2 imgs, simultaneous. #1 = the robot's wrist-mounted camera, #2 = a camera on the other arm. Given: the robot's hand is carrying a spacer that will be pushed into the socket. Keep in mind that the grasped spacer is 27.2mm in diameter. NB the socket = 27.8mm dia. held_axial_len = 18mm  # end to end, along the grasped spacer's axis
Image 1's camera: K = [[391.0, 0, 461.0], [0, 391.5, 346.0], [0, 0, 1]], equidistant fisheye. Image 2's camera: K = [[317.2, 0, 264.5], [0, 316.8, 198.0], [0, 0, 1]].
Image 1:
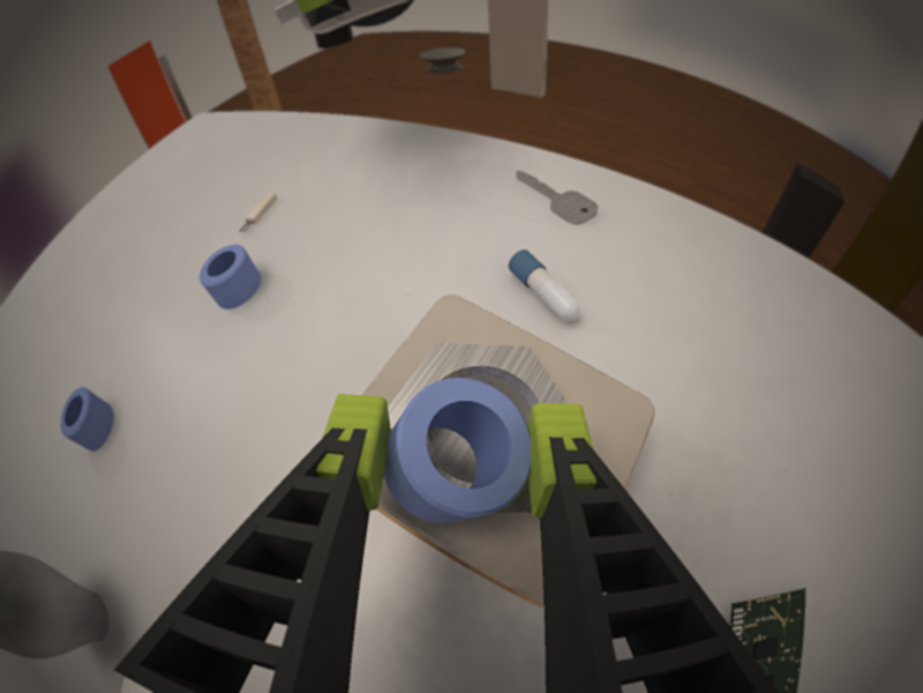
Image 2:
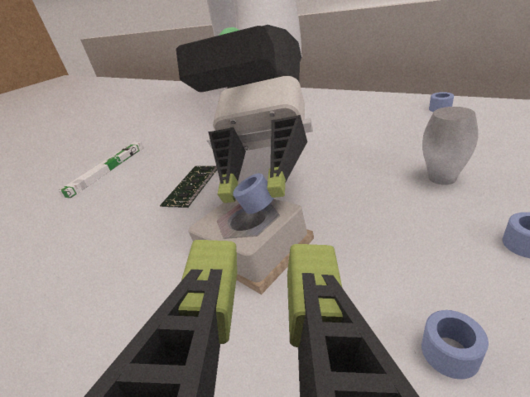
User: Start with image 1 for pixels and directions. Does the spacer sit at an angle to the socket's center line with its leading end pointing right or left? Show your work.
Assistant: Leading end at [441, 463]
10 mm back along its center line: [456, 453]
If it were straight, that would be at [440, 453]
The difference has a component of 15.7 px right
At about 4.96 px/mm, that's 15.7 / 4.96 = 3.2 mm
Its tail end leans asin(3.2 / 10) = 19° that way, so its leading end points left
Answer: Left
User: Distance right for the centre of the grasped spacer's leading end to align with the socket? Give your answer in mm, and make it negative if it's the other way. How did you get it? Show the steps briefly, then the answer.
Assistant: Leading end at [441, 463], socket at [482, 422]
Gap along the axis ≈ 5.4 mm
Pushed straight in, it lands at [442, 468]
Its miss has a component of 36.1 px left
Scale that way ≈ 4.12 px/mm
Offset = 36.1 / 4.12 = 8.8 mm
Answer: 8.8
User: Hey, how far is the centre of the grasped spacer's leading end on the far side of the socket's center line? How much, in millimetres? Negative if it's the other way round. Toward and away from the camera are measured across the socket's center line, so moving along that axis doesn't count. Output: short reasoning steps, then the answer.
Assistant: Image 1: leading end at [441, 463], socket at [482, 422]
Image 2: leading end at [260, 202], socket at [247, 217]
Let g be the gap along the axis, d the offset away from image 1's camera, and s the offset to the right in image 1
s ≈ -8.8 mm
In image 1 it looks -11.2 mm out along the axis: 0.32 g + 0.94 d + 0.13 s = -11.2
In image 2 it looks 8.5 mm out along the axis: 0.85 g - 0.47 d + 0.23 s = 8.5
Solving: g = 5.4 mm, d = -12.6 mm
Answer: -12.6
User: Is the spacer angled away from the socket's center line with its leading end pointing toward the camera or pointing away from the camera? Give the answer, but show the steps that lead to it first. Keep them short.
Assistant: Leading end at [441, 463]
10 mm back along its center line: [456, 453]
If it were straight, that would be at [440, 453]
The difference has a component of 1.5 px away from the camera
At about 4.76 px/mm, that's 1.5 / 4.76 = 0.3 mm
Its tail end leans asin(0.3 / 10) = 2° that way, so its leading end points toward the camera
Answer: Toward
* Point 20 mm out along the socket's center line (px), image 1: [489, 390]
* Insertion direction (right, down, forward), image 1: [-0.02, 0.49, 0.87]
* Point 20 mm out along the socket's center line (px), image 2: [239, 195]
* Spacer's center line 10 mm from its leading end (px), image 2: [253, 192]
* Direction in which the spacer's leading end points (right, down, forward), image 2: [0.53, 0.75, 0.39]
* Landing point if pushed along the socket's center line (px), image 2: [261, 207]
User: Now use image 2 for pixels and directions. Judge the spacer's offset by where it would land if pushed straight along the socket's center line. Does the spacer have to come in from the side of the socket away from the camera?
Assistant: Yes
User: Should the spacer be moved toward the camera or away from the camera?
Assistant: toward the camera
